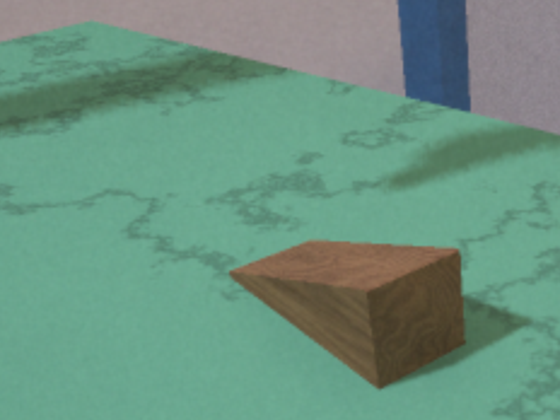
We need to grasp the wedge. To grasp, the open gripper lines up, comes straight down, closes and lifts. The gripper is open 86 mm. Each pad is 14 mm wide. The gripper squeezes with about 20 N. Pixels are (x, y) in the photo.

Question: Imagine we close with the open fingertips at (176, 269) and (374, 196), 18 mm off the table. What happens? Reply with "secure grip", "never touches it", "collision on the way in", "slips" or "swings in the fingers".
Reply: never touches it
